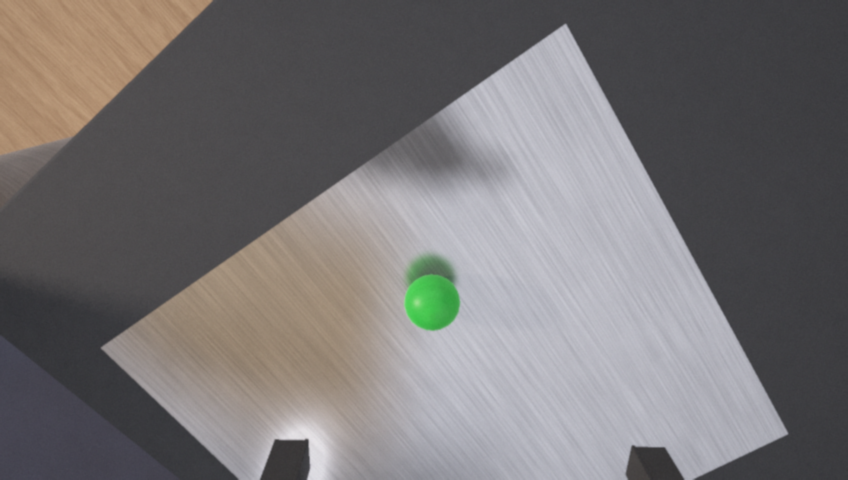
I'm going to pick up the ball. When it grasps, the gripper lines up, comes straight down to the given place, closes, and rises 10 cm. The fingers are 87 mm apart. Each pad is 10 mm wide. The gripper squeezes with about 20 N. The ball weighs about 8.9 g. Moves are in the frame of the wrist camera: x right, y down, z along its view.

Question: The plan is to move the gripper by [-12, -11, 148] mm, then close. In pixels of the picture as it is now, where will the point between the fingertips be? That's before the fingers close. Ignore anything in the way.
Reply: [425, 326]

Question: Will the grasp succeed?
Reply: No
